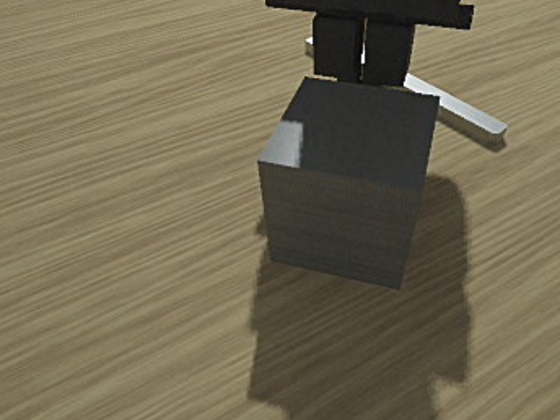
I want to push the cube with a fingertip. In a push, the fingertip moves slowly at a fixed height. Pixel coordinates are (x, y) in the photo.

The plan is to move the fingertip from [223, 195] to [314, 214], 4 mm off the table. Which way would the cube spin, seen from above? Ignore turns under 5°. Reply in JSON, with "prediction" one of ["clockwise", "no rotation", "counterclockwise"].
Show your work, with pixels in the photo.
In the photo, it goes mostly right.
The center of mass is at [351, 181]. Projected to the push's height, it's at [349, 221].
The push's line passes through the center of mass.
Pushing right, through the center of mass, slides it with almost no turn.
Answer: {"prediction": "no rotation"}
